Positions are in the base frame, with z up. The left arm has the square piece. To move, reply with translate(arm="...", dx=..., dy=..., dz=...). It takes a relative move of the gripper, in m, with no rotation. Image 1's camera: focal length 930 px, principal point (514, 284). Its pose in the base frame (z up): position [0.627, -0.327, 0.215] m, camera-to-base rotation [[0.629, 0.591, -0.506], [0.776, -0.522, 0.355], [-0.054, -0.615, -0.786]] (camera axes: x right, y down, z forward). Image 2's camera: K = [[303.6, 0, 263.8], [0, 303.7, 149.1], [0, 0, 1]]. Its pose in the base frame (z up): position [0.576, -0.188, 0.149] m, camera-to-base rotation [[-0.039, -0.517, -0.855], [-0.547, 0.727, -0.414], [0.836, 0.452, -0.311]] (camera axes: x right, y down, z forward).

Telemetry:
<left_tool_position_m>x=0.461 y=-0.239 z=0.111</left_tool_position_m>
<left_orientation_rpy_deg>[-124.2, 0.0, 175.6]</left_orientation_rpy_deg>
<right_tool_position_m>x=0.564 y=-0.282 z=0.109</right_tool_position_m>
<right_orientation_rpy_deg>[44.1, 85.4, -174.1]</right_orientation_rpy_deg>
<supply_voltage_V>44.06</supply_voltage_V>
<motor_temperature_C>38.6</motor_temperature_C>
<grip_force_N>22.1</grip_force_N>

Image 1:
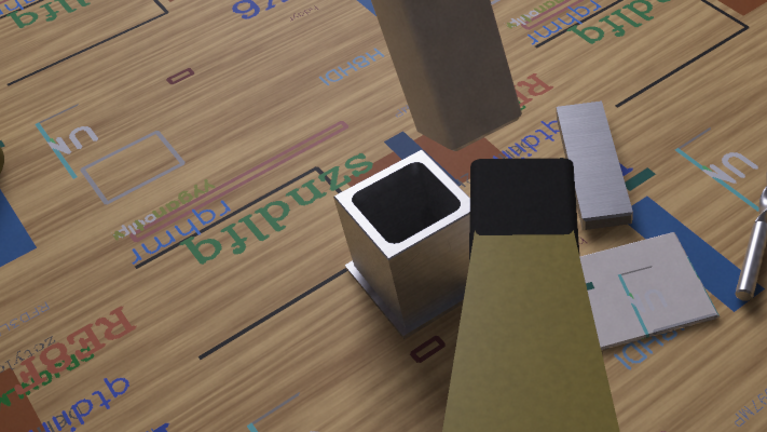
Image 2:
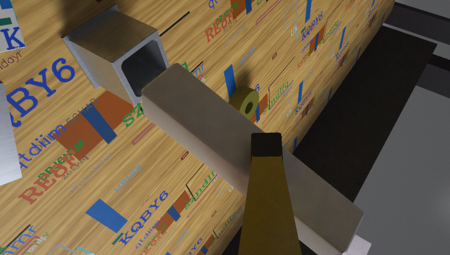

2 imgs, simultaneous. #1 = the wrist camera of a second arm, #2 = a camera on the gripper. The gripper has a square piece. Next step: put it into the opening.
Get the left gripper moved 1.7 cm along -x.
translate(arm="left", dx=-0.017, dy=0.000, dz=0.000)

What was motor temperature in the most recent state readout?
38.6 C
